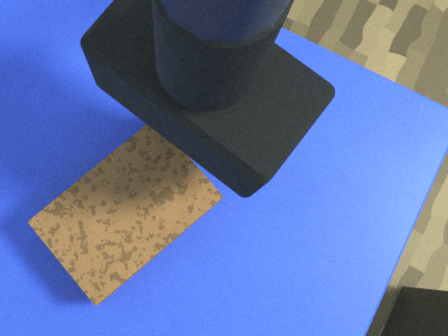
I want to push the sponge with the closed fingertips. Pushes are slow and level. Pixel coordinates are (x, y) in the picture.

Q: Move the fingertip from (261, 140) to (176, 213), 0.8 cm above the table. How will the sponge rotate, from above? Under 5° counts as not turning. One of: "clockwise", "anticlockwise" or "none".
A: clockwise
